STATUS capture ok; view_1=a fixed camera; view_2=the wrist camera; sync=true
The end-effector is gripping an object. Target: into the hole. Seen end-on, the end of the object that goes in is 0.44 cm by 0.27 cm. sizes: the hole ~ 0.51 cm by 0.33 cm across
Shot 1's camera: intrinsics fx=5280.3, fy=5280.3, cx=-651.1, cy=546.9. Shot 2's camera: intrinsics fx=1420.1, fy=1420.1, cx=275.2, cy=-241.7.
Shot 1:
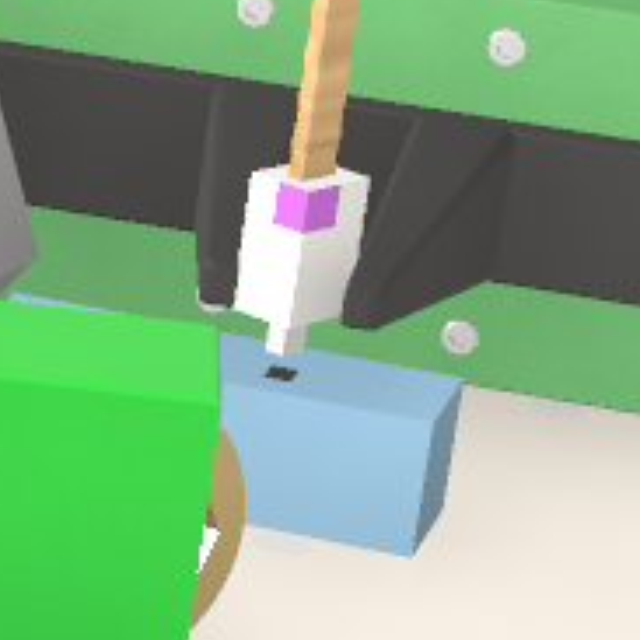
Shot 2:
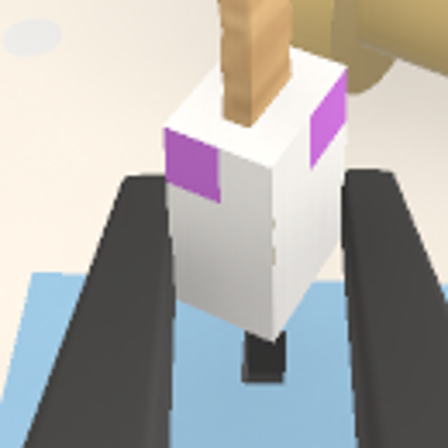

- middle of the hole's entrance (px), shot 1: [281, 373]
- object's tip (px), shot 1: [284, 351]
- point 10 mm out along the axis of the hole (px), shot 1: [292, 299]
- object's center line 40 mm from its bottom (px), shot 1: [330, 46]
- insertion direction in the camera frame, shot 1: [-0.08, 0.93, 0.35]
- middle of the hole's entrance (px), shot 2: [264, 356]
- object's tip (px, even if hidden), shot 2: [261, 310]
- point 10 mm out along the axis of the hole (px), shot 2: [262, 271]
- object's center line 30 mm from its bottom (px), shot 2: [256, 25]
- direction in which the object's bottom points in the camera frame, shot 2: [0.01, 0.88, 0.47]
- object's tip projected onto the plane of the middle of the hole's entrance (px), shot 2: [261, 340]
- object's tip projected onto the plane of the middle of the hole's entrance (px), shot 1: [280, 377]
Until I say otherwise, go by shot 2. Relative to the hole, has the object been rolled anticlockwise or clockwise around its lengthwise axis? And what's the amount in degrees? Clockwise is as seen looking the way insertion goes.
clockwise, 26 deg
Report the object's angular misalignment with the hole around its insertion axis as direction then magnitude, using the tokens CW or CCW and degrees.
CW 26
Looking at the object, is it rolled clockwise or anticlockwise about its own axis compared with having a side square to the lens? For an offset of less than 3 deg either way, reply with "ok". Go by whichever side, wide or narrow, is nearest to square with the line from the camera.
clockwise
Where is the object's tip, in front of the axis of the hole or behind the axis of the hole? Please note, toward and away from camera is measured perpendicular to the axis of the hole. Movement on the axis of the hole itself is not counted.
behind
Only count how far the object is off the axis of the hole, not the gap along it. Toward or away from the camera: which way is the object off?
Away from the camera
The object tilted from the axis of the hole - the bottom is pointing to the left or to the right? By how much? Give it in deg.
0 deg
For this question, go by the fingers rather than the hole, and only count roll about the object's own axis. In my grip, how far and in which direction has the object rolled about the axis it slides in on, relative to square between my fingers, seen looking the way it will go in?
30° clockwise
